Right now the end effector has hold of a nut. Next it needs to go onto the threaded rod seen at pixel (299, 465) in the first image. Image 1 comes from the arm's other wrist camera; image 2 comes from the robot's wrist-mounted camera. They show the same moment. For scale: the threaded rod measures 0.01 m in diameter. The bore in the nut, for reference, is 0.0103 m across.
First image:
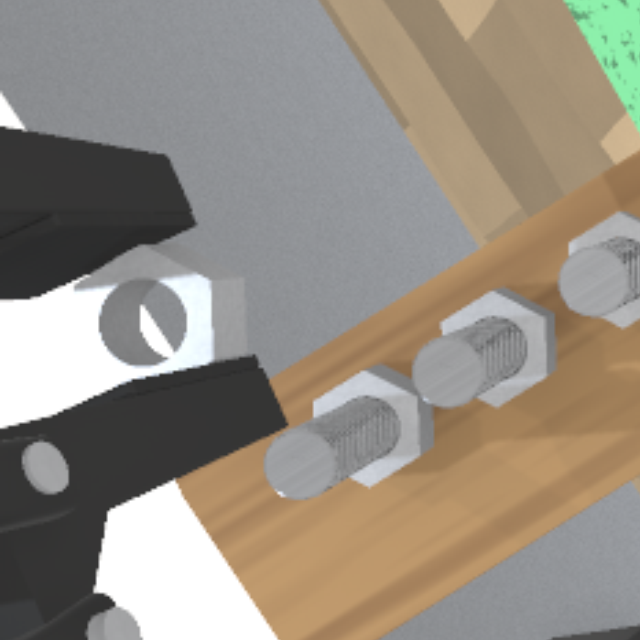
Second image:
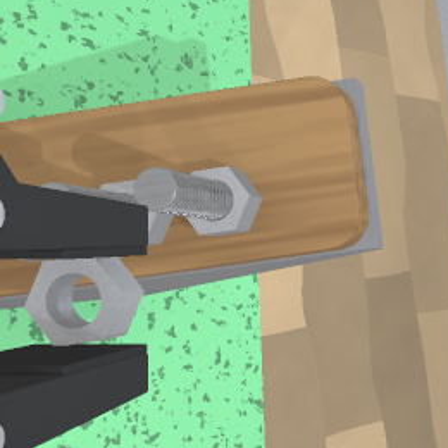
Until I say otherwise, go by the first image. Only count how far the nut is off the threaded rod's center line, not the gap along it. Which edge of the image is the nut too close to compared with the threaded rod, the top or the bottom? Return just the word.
top
